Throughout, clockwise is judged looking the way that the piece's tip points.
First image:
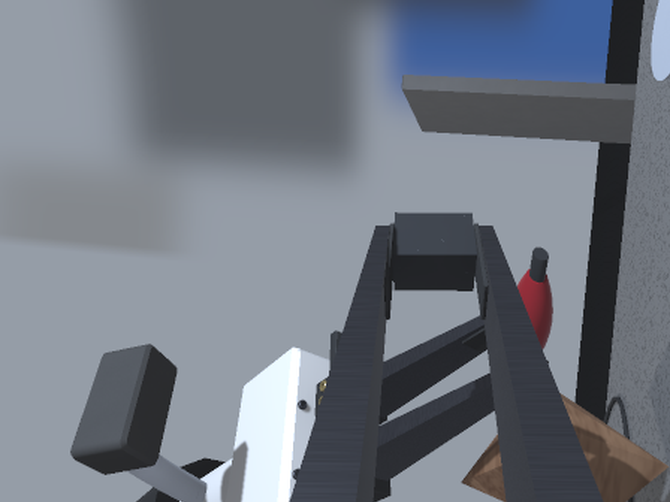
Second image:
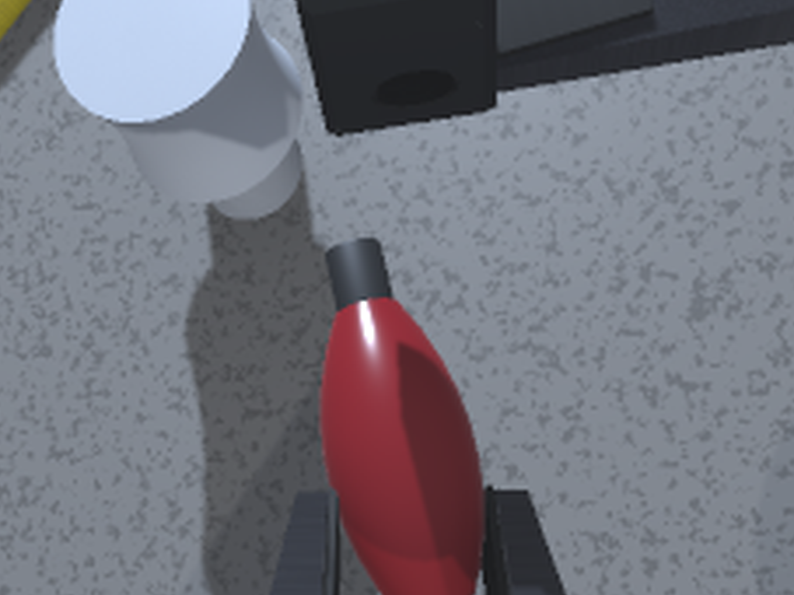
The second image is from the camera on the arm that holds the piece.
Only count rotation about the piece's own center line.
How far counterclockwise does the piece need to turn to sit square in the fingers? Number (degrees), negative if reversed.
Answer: -1

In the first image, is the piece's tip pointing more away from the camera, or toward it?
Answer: toward
